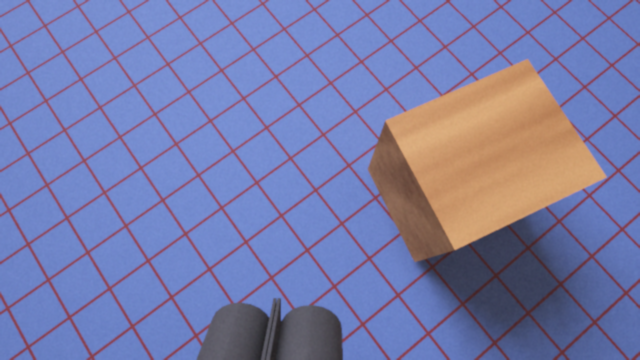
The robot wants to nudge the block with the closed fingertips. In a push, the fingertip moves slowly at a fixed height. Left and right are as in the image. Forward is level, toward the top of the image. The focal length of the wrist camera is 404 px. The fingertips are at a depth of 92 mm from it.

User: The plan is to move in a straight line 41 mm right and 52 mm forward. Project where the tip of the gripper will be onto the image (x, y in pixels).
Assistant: (440, 125)

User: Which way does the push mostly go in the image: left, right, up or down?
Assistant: up

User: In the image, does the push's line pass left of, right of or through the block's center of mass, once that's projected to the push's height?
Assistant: Left of it

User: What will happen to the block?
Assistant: It slides, and turns clockwise by about 25° (seen from above).
